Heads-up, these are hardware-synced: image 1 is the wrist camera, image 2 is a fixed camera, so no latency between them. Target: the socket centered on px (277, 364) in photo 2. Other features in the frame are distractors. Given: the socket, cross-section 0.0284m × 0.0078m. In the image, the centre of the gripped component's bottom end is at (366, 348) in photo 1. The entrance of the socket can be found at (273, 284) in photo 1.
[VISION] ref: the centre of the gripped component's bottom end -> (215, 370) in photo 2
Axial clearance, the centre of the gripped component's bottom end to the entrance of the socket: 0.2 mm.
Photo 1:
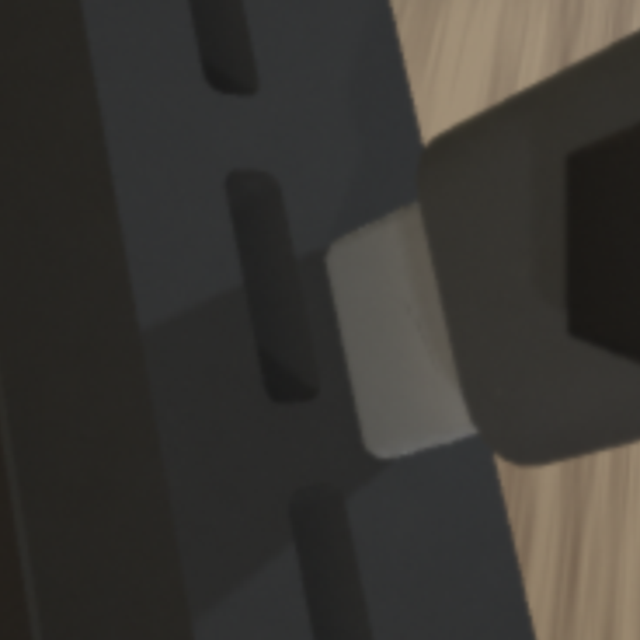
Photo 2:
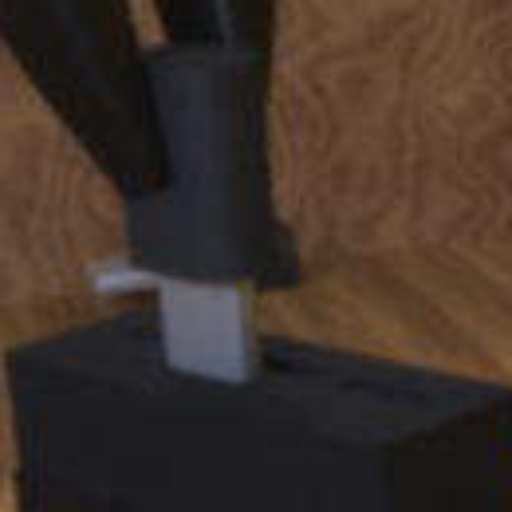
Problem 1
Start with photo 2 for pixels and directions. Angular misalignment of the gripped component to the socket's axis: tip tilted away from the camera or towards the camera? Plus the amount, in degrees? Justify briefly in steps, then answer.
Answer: If it were straight, the gripped component would be seen about 74° from end-on
It's seen about 74° from end-on
Its back end leans 74 - 74 = 0°
Final answer: 0 degrees
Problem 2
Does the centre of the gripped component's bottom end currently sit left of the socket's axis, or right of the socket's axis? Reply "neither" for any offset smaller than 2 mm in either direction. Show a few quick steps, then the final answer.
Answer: Tip at (215, 370), socket at (277, 364)
Gap along the axis ≈ 0.2 mm
Pushed straight in, it lands at (215, 371)
Its miss has a component of 62.6 px left
Scale that way ≈ 4.29 px/mm
Offset = 62.6 / 4.29 = 14.6 mm
Final answer: left
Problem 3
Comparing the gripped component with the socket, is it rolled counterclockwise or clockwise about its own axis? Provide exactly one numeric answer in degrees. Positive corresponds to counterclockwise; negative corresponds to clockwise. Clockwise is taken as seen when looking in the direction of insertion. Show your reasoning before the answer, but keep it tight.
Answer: Across its tip, its midline runs from (203, 374) to (226, 367)
Matched to the socket, that would run from (203, 374) to (226, 367)
So it's rolled about 0°
Final answer: 0
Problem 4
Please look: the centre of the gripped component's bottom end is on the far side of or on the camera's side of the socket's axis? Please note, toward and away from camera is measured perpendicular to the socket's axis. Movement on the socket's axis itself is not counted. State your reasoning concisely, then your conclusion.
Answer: Photo 2: tip at (215, 370), socket at (277, 364)
Photo 1: tip at (366, 348), socket at (273, 284)
Let g be the gap along the axis, d the offset away from photo 2's camera, and s the offset to the right in photo 2
s ≈ -14.6 mm
In photo 2 it looks -0.1 mm out along the axis: 0.96 g + 0.28 d = -0.1
In photo 1 it looks 6.5 mm out along the axis: 0.63 g - 0.67 d - 0.4 s = 6.5
Solving: g = 0.1 mm, d = -0.8 mm
Final answer: camera's side
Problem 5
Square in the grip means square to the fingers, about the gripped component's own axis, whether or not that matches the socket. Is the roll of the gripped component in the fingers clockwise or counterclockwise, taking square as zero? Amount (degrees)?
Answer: 0 degrees
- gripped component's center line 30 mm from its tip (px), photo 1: (542, 281)
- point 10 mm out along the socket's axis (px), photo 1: (326, 259)
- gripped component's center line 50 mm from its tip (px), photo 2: (193, 159)
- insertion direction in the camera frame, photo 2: [0.07, 0.93, 0.36]
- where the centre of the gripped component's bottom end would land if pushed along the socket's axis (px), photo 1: (365, 348)
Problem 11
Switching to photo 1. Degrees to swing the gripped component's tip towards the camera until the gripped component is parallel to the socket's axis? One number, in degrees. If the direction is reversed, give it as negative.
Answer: 0
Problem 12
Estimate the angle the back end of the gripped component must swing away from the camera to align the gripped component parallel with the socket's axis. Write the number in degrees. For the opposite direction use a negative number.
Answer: 0
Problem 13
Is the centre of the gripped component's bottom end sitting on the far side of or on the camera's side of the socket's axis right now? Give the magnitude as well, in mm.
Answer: far side, 9.0 mm
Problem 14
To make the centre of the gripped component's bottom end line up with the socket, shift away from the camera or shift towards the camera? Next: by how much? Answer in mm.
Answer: towards, 9.0 mm
